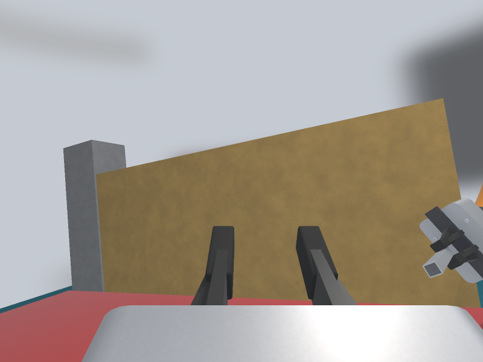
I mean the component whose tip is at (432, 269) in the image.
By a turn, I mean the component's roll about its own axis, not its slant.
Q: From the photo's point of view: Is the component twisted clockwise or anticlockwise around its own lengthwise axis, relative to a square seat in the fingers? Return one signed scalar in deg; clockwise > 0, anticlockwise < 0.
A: +7
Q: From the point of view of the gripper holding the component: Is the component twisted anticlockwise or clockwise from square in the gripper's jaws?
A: anticlockwise
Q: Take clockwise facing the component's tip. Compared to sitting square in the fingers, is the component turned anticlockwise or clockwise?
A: clockwise
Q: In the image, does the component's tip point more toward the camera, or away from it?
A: toward
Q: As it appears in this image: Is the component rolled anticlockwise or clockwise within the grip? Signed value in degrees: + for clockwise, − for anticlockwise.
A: +7
